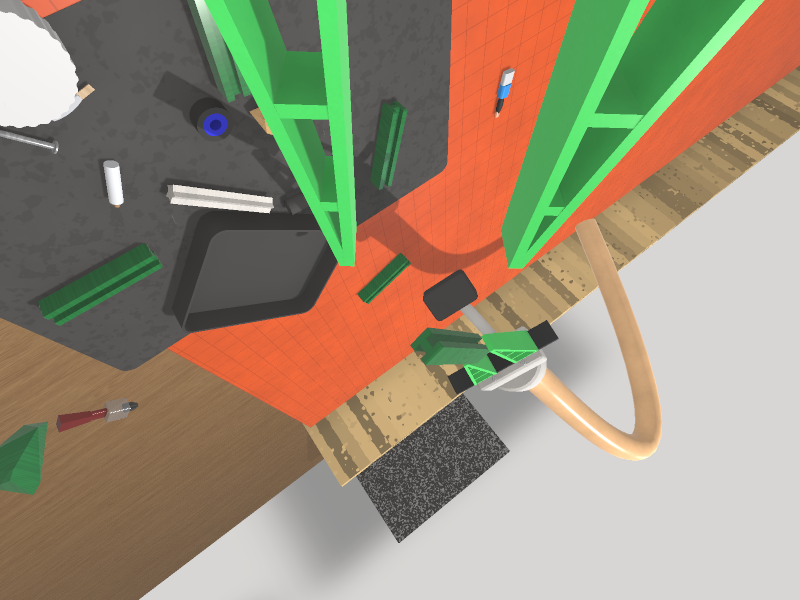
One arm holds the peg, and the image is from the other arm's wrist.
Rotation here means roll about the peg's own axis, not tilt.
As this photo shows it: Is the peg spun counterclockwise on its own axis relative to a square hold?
Yes
